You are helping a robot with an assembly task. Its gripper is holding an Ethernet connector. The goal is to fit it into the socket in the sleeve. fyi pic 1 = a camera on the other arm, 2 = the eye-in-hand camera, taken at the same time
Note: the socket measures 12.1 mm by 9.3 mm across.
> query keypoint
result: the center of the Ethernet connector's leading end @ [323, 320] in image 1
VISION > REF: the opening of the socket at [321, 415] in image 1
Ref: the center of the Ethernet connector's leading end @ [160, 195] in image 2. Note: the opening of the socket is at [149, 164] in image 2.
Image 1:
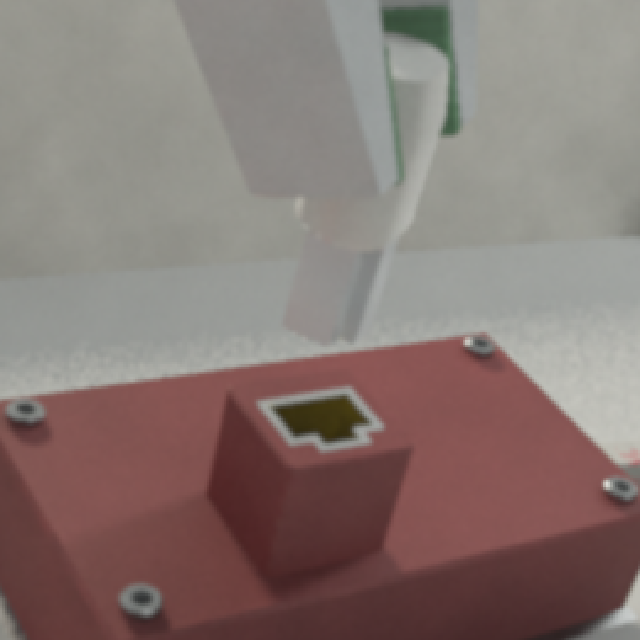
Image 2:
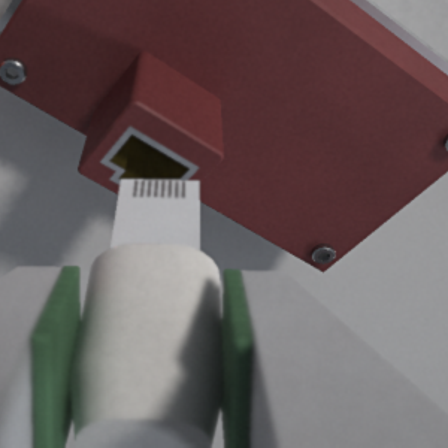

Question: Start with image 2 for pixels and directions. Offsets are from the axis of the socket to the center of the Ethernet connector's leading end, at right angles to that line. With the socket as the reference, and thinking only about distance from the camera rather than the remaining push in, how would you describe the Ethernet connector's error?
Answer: Closer to the camera than the target
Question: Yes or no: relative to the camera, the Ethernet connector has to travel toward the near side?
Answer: No
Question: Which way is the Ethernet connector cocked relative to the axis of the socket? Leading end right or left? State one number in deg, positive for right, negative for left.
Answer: -1
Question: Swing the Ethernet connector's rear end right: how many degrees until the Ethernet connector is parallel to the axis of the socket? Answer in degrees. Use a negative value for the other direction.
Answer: -1
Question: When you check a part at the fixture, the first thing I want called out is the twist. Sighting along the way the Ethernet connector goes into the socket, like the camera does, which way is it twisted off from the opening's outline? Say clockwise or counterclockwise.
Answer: counterclockwise
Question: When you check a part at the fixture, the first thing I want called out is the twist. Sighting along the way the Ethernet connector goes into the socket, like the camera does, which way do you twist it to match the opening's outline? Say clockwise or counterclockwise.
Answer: clockwise
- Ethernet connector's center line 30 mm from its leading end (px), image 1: [385, 106]
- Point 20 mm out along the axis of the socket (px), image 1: [354, 285]
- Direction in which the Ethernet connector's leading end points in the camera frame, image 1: [-0.28, 0.78, 0.56]
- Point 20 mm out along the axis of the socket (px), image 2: [139, 251]
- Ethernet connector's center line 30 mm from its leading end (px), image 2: [147, 385]
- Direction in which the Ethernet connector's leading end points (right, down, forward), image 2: [0.01, -0.54, 0.84]
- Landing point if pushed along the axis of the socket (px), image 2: [164, 148]
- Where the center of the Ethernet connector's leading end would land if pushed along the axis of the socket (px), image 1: [305, 396]
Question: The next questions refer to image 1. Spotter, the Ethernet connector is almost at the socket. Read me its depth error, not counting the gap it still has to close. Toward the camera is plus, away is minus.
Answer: -3.5 mm
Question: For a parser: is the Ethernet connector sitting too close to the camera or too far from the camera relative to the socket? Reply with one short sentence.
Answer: It is too far from the camera.
